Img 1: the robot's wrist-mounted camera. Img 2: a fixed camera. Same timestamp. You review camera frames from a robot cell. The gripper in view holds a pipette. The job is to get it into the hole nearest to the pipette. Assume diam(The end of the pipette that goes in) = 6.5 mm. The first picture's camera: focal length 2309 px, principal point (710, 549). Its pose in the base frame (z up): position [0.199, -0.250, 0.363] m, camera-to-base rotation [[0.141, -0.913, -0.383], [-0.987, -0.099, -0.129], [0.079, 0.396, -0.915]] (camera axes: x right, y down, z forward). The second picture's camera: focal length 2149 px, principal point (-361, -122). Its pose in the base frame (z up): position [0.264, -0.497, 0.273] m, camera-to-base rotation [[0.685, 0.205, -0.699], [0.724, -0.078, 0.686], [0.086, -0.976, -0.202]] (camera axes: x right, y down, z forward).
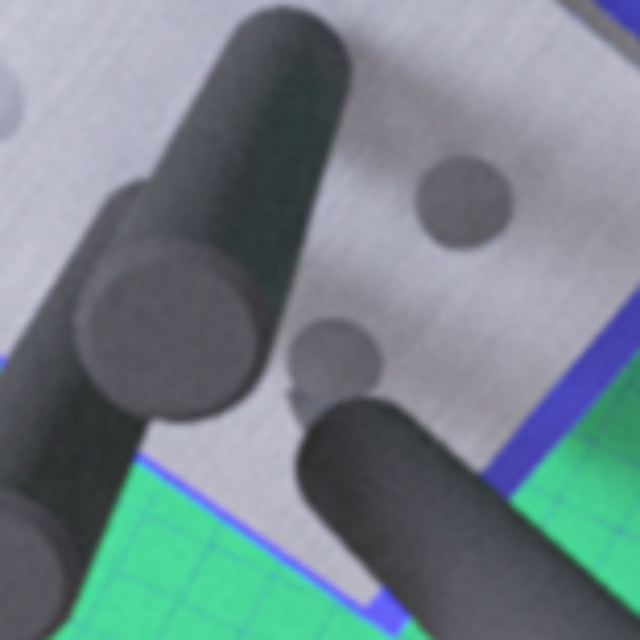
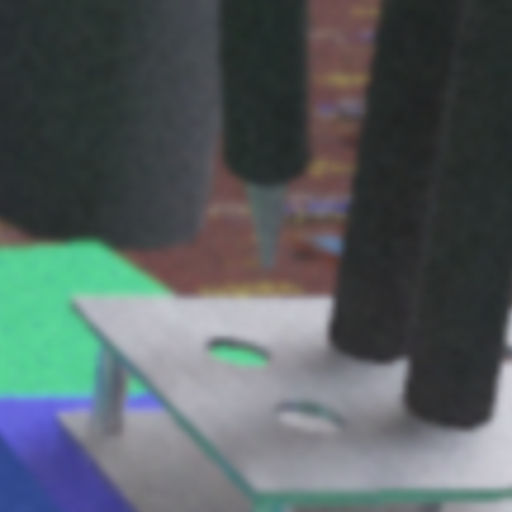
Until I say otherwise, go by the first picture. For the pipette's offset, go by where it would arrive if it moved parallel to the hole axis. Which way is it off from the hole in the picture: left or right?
Left
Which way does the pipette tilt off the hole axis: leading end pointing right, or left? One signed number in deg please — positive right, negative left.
-21
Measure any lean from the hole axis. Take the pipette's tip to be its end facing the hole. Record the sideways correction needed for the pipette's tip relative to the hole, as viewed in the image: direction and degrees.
Right, 21°
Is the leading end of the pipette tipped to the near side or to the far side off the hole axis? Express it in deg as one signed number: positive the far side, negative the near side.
7
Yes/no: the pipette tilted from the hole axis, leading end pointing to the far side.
yes
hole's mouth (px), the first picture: (334, 364)
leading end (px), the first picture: (290, 394)
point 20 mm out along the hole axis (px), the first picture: (318, 440)
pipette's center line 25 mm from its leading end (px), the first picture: (387, 488)
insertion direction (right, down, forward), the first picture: [-0.08, -0.40, 0.91]
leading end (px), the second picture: (268, 267)
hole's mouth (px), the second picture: (238, 350)
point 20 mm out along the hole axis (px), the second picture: (259, 212)
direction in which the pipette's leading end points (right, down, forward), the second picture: [0.15, 0.86, 0.49]
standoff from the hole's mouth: 11.7 mm
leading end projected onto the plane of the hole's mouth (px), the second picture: (255, 347)
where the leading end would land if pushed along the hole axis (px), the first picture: (301, 352)
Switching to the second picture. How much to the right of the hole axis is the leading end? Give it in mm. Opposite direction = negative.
2.2
